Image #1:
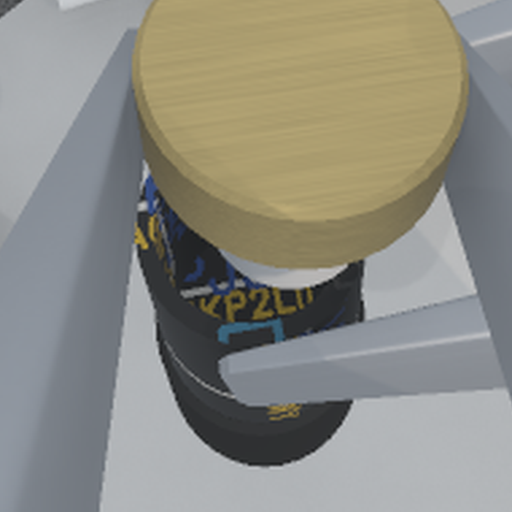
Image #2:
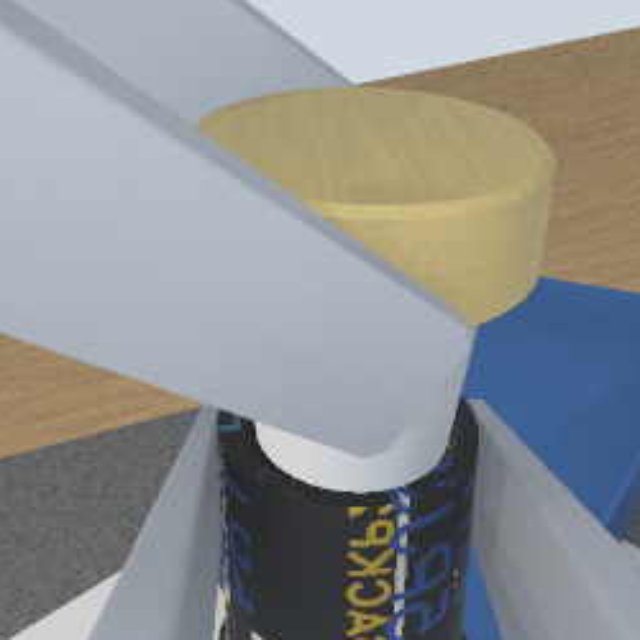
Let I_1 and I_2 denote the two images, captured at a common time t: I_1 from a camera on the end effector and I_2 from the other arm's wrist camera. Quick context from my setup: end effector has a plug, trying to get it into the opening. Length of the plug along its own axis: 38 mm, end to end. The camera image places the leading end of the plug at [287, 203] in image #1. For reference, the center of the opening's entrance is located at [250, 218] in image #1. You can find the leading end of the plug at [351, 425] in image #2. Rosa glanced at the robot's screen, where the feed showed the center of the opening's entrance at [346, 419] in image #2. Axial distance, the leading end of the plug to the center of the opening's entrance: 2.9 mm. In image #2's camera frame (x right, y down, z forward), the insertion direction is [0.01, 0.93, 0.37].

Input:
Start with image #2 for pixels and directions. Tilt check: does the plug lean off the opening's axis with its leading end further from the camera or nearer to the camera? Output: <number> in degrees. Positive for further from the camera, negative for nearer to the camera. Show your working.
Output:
Leading end at [351, 425]
30 mm back along its center line: [361, 205]
If it were straight, that would be at [356, 199]
The difference has a component of 5.0 px nearer to the camera
At about 3.1 px/mm, that's 5.0 / 3.1 = 1.6 mm
Its back end leans asin(1.6 / 30) = 3° that way, so its leading end points further from the camera
Answer: 3

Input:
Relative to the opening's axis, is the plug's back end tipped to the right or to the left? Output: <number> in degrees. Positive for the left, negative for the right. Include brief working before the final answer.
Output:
Leading end at [351, 425]
30 mm back along its center line: [361, 205]
If it were straight, that would be at [356, 199]
The difference has a component of 5.8 px to the right
At about 9.04 px/mm, that's 5.8 / 9.04 = 0.6 mm
Its back end leans asin(0.6 / 30) = 1° that way, so its leading end points to the left
Answer: -1

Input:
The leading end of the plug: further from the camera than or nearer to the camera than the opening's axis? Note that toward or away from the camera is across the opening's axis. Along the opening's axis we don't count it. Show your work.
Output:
Image #2: leading end at [351, 425], opening at [346, 419]
Image #1: leading end at [287, 203], opening at [250, 218]
Let g be the gap along the axis, d the offset away from image #2's camera, and s the offset to the right in image #2
s ≈ 0.6 mm
In image #2 it looks -0.7 mm out along the axis: 0.83 g + 0.56 d = -0.7
In image #1 it looks 5.5 mm across the axis (right is positive): -1.0 d + 0.04 s = 5.5
Solving: g = 2.9 mm, d = -5.5 mm
Answer: Nearer
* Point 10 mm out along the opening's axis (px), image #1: [247, 187]
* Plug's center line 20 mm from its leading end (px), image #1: [292, 132]
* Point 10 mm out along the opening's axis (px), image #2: [348, 353]
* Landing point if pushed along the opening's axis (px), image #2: [350, 445]
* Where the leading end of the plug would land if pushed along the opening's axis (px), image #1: [287, 212]
